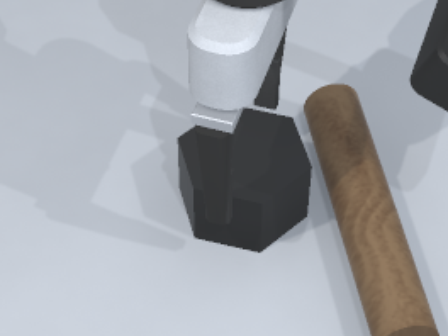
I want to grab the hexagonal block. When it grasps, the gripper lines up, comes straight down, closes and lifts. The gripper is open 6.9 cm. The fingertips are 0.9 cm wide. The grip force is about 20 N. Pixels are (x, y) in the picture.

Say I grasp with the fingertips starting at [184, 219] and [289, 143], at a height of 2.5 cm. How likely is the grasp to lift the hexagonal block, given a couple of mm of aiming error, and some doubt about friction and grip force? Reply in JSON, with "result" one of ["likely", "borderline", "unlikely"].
{"result": "unlikely"}
